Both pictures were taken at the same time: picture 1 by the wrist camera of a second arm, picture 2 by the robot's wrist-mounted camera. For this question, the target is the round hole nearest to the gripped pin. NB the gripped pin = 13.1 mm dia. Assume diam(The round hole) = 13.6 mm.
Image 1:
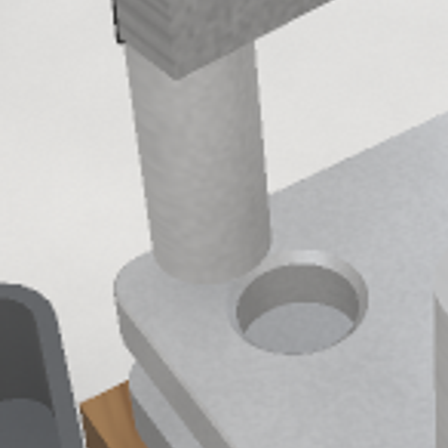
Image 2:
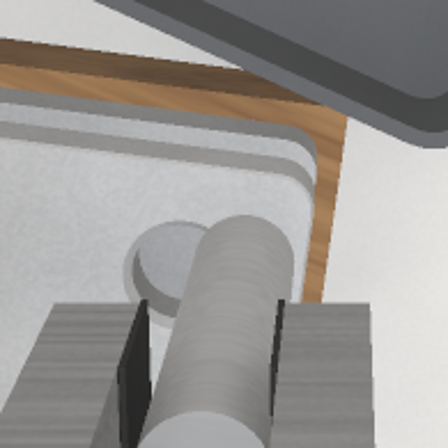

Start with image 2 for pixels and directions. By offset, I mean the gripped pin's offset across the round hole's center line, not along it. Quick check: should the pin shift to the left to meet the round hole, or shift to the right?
It should shift to the left.
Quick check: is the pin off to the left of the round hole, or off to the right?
It's off to the right.
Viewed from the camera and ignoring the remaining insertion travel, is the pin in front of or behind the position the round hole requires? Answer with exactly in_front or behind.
in_front
